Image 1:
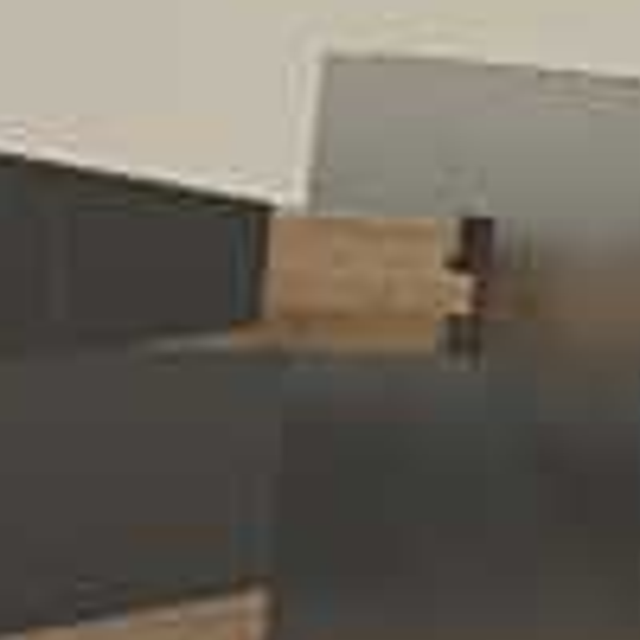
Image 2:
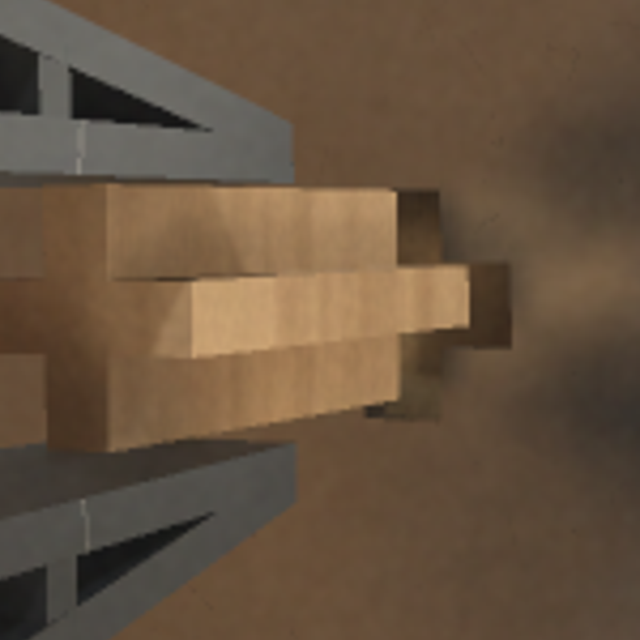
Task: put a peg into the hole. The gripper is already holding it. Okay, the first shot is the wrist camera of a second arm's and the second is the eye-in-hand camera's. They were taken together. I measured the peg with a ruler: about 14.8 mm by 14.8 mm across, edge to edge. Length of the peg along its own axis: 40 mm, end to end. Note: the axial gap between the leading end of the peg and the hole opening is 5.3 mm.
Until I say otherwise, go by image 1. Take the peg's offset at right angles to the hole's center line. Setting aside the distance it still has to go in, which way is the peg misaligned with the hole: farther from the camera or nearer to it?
Farther
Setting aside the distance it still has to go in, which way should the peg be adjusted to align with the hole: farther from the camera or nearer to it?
Nearer
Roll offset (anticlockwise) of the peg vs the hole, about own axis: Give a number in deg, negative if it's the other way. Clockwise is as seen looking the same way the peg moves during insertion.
0.0
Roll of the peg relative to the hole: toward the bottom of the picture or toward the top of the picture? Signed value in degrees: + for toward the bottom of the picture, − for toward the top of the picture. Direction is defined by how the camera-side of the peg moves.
0.0
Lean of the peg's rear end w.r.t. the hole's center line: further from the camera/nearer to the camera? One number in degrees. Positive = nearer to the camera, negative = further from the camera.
-0.1
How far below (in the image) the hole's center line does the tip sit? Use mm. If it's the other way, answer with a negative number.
0.0
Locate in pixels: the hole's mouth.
[469, 287]
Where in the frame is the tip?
[430, 285]
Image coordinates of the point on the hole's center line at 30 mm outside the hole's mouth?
[259, 278]
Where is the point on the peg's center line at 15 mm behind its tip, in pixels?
[326, 281]
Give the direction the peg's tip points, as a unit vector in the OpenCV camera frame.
[0.66, 0.02, 0.75]
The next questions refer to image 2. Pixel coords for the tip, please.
[370, 295]
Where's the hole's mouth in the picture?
[401, 305]
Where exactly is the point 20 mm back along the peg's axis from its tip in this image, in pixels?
[241, 305]
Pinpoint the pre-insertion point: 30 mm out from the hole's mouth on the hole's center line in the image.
[207, 323]
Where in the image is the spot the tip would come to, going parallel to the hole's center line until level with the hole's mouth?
[400, 292]
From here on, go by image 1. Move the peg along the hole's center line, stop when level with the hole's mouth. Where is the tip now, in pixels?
[464, 287]
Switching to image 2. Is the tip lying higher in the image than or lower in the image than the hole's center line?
Higher
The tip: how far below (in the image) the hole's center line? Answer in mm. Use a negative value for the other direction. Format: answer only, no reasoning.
-0.9
